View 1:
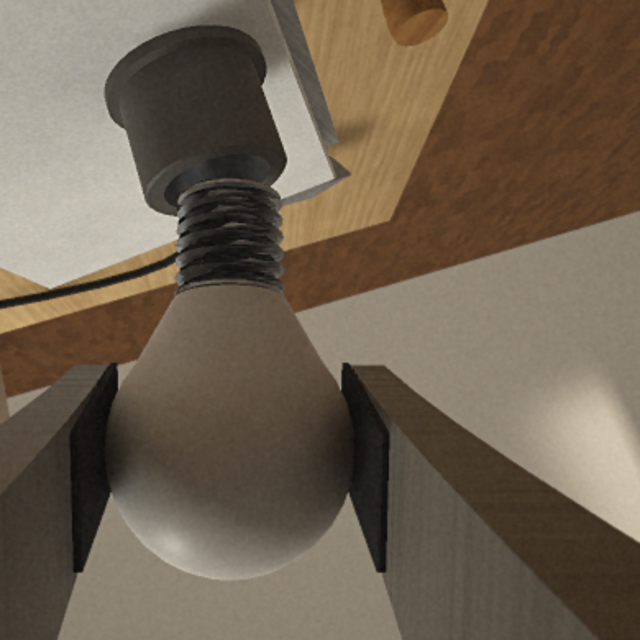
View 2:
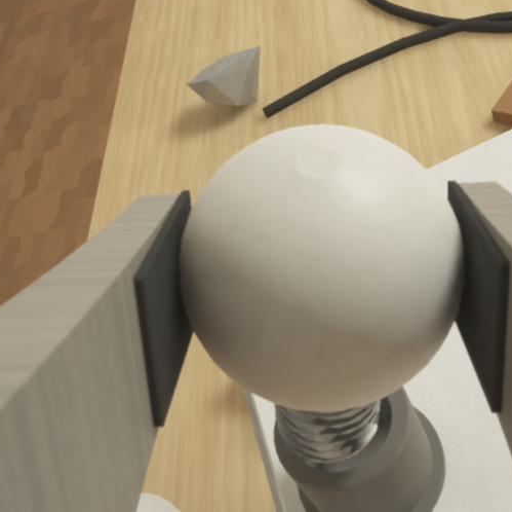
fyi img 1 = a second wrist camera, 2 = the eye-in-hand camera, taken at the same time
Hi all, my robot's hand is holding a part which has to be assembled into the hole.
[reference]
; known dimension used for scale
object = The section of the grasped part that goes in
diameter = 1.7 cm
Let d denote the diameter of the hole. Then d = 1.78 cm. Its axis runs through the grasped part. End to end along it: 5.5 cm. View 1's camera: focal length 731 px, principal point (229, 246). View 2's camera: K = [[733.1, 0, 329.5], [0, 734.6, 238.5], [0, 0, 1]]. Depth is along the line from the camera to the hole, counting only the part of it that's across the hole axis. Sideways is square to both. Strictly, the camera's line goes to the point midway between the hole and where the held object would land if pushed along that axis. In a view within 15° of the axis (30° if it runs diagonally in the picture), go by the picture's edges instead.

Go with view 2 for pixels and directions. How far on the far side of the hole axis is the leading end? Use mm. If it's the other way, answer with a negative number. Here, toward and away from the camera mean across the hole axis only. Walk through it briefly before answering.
View 2: leading end at (327, 416), hole at (340, 420)
View 1: leading end at (229, 198), hole at (217, 183)
Let g be the gap along the axis, d the offset away from view 2's camera, and s the offset to the right in view 2
s ≈ -1.4 mm
In view 2 it looks 1.5 mm out along the axis: 0.52 g + 0.85 d + 0.01 s = 1.5
In view 1 it looks 2.9 mm out along the axis: 0.91 g + 0.39 d + 0.15 s = 2.9
Solving: g = 3.6 mm, d = -0.4 mm
So: -0.4
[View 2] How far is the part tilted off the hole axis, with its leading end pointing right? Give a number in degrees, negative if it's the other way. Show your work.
Leading end at (327, 416)
50 mm back along its center line: (319, 196)
If it were straight, that would be at (196, 215)
The difference has a component of 112.3 px right
At about 8.88 px/mm, that's 112.3 / 8.88 = 12.6 mm
Its back end leans asin(12.6 / 50) = 15° that way, so its leading end points left
So: -15
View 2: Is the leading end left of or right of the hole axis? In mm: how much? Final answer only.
1.4 mm left
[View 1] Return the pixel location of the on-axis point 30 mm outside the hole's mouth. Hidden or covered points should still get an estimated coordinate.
(273, 359)
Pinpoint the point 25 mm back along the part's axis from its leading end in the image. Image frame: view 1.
(229, 354)
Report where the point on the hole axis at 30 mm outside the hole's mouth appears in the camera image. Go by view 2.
(277, 321)
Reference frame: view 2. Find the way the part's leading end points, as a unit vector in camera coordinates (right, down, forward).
[0.02, 0.67, 0.74]
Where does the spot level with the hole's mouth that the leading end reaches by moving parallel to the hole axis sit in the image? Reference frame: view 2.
(334, 426)
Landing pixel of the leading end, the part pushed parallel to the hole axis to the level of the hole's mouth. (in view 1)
(223, 178)
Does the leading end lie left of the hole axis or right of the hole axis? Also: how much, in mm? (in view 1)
1.1 mm right
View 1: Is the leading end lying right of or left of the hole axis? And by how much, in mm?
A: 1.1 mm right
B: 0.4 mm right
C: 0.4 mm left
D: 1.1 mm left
A
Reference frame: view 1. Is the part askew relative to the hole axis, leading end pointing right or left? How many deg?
16 degrees right
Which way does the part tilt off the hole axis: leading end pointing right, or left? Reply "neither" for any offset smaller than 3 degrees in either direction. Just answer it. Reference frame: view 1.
right
